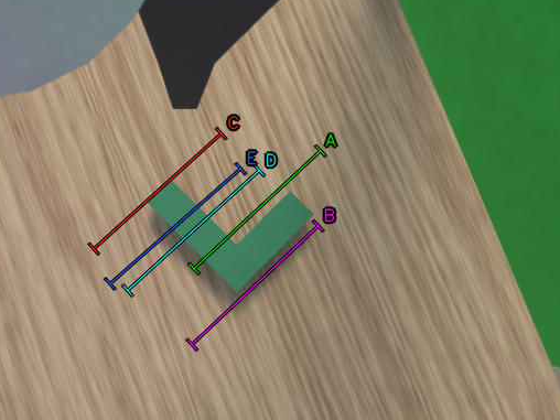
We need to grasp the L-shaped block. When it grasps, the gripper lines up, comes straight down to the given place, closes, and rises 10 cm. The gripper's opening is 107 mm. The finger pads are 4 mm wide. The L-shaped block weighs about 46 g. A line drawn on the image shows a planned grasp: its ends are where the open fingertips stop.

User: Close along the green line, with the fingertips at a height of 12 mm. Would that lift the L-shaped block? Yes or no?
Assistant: Yes
